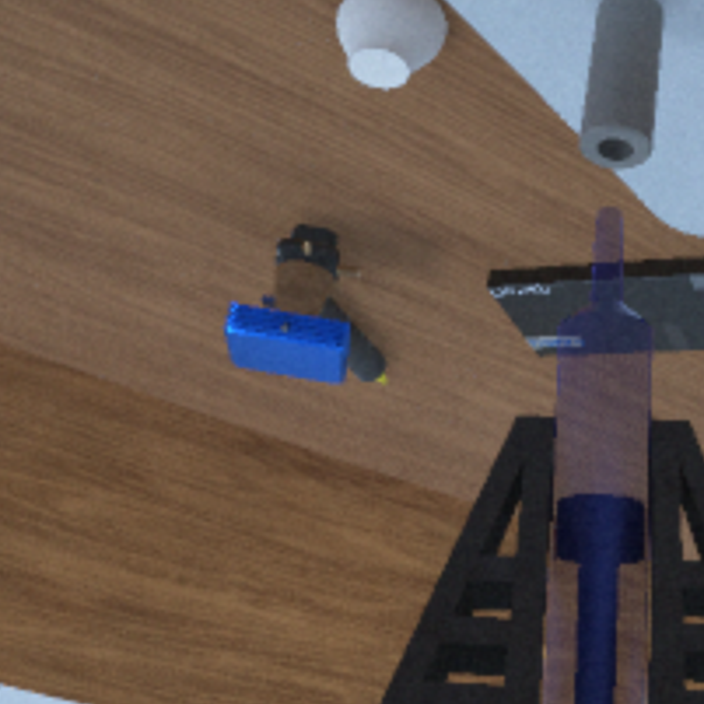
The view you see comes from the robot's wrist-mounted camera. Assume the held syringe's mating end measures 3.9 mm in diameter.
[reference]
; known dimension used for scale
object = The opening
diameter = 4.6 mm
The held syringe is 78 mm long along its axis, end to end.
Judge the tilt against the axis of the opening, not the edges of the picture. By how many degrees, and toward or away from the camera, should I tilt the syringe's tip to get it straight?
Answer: 4.6 degrees, away from the camera.
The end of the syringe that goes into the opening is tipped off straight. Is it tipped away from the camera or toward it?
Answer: toward
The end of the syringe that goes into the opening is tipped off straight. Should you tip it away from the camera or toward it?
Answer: away
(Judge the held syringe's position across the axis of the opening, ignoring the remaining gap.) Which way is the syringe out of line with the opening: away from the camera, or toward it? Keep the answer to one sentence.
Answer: It is out of line away from the camera.
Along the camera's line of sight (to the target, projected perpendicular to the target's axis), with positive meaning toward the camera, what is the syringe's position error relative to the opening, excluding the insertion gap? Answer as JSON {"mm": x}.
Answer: {"mm": -2}
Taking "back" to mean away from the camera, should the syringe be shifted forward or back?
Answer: forward
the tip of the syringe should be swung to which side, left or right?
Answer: right
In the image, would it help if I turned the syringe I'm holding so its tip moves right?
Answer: Yes
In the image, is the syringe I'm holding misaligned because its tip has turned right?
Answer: No
